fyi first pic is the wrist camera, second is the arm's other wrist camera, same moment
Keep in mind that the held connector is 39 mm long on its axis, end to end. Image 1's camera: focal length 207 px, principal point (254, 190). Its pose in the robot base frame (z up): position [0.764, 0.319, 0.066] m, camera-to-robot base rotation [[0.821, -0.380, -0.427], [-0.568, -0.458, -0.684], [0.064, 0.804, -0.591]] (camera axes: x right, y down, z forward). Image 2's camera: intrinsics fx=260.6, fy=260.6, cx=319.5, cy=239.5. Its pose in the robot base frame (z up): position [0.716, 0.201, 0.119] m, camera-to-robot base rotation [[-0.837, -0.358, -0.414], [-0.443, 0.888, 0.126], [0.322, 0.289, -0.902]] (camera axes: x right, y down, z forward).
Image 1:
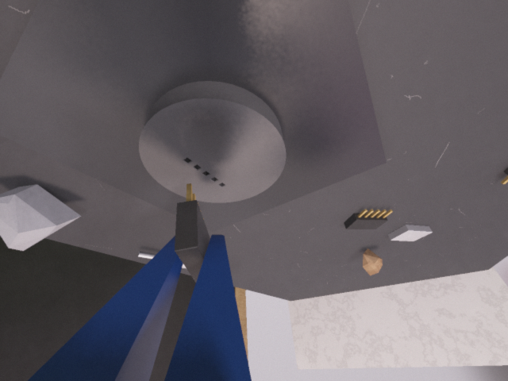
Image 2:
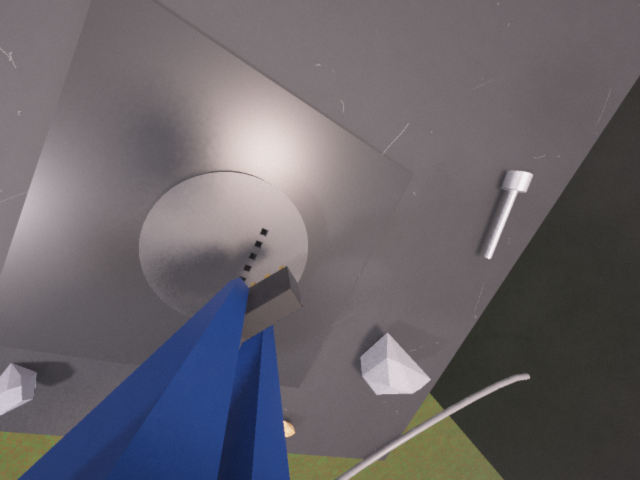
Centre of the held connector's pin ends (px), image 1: (196, 203)
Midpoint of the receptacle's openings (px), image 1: (206, 174)
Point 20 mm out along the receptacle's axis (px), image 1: (203, 198)
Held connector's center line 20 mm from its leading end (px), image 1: (196, 233)
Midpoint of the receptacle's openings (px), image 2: (252, 256)
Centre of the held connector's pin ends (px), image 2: (254, 284)
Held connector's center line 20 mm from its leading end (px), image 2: (251, 302)
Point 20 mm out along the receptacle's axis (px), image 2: (256, 270)
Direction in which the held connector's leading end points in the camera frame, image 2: [-0.18, -0.22, 0.96]
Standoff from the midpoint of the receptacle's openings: 26.5 mm
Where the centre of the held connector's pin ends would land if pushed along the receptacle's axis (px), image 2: (249, 264)
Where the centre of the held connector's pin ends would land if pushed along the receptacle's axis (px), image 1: (200, 170)
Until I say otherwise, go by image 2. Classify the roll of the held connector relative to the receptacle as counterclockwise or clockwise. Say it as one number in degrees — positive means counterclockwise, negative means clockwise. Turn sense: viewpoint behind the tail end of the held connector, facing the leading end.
-35
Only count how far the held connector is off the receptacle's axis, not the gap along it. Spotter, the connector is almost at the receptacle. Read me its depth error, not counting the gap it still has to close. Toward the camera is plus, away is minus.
-4.4 mm
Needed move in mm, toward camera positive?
4.4 mm
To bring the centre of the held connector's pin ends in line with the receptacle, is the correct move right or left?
Right
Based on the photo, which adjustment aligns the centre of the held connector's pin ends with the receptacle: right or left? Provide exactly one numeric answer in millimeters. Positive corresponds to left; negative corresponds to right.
-2.7
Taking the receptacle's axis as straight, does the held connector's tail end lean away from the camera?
No
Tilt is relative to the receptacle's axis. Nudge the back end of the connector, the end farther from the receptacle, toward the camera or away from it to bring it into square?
Away from it
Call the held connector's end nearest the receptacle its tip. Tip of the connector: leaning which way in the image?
Right
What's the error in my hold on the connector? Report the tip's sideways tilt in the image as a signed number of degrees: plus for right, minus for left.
8°
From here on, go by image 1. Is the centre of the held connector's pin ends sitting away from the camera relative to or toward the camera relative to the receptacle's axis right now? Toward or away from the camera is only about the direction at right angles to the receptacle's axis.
Toward
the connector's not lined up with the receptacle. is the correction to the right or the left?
to the right
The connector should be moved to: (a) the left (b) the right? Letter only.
b
